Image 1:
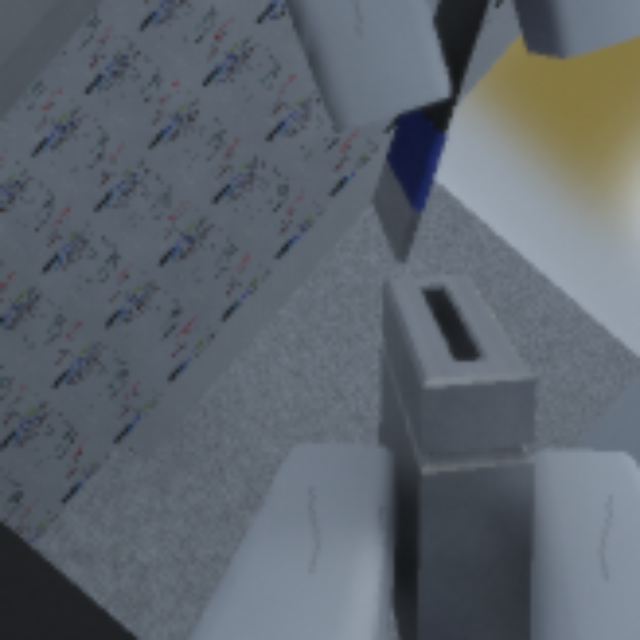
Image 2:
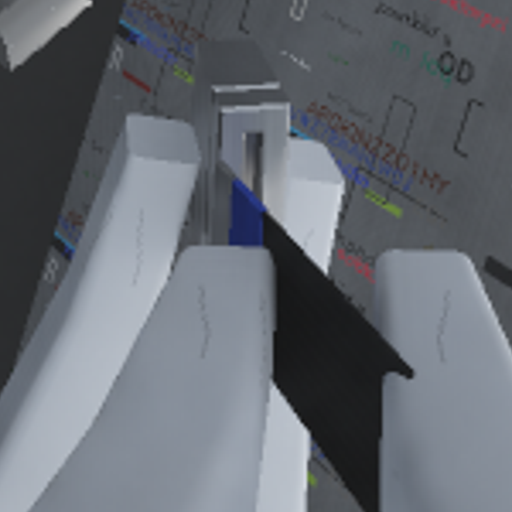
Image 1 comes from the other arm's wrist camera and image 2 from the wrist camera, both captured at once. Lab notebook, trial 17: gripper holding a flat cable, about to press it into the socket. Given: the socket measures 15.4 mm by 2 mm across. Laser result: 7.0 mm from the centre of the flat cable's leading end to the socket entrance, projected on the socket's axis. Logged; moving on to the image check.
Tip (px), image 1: [387, 229]

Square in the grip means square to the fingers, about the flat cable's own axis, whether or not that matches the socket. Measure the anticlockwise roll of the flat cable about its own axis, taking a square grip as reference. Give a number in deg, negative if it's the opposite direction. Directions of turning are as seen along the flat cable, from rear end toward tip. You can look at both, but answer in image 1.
-2
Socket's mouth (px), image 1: [450, 319]
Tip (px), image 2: [215, 226]
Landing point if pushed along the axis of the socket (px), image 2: [206, 192]

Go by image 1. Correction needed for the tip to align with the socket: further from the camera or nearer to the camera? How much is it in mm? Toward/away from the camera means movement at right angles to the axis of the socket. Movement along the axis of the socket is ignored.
1 mm nearer
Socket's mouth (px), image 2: [250, 201]
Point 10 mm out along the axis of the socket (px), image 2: [269, 251]
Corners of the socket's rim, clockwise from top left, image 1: [422, 287], [444, 286], [483, 357], [457, 359]

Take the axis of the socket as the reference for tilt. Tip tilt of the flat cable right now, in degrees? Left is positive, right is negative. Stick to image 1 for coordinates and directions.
+17°

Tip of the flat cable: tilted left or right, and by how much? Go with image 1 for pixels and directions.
Left by 17°
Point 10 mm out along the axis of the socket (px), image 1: [452, 194]
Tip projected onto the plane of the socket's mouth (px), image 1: [385, 316]

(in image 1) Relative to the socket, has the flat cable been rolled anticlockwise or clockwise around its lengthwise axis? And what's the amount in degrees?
1 degree anticlockwise
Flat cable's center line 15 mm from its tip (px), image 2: [287, 317]
